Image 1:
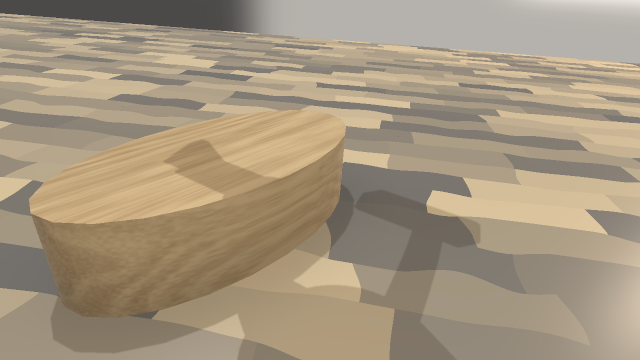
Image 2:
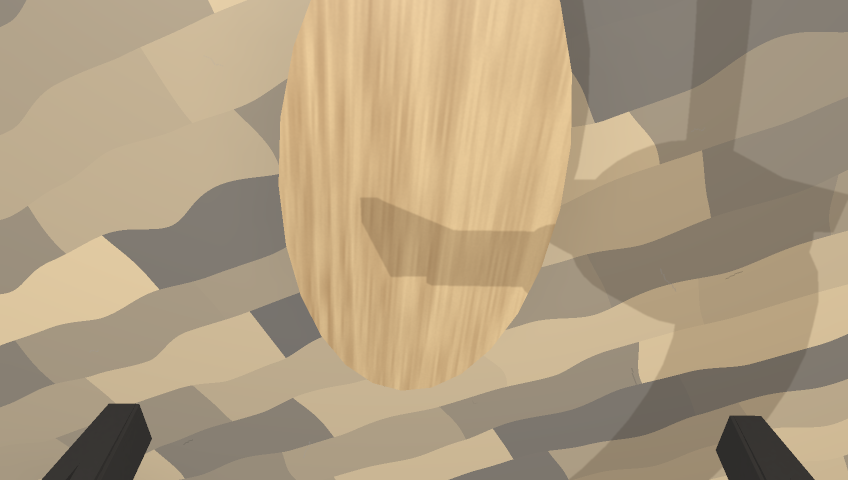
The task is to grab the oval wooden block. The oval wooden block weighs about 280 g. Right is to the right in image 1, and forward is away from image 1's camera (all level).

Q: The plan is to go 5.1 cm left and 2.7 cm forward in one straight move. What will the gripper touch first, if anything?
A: Nothing
